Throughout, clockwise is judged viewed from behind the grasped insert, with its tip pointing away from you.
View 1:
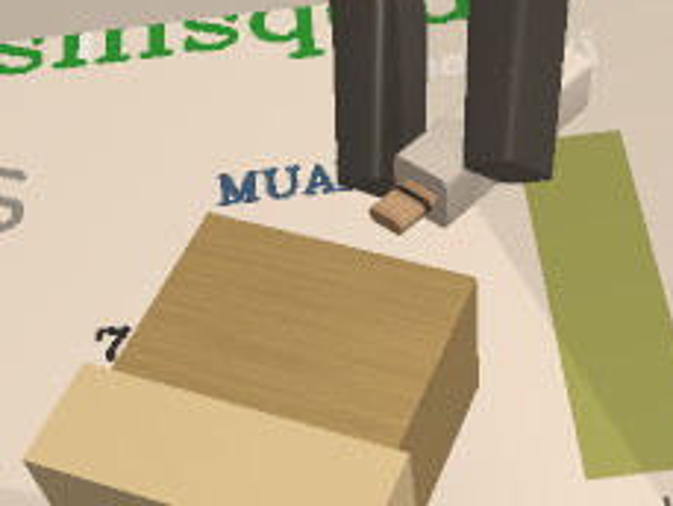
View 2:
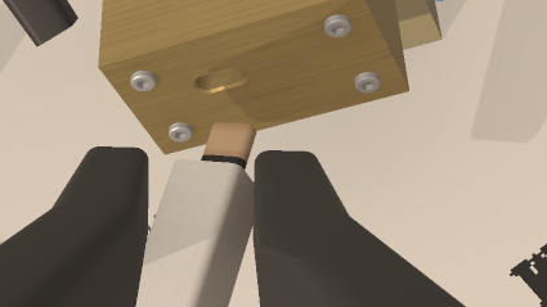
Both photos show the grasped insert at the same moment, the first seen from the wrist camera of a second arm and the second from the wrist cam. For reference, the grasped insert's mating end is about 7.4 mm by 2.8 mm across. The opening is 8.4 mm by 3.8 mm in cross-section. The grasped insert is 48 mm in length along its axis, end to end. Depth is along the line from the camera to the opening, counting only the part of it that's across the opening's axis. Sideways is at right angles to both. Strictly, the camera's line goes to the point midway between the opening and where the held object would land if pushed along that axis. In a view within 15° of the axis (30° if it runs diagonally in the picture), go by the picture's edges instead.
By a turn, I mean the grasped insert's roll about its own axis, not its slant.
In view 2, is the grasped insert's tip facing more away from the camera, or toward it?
Away
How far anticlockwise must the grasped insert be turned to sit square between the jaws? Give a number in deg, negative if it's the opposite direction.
-25
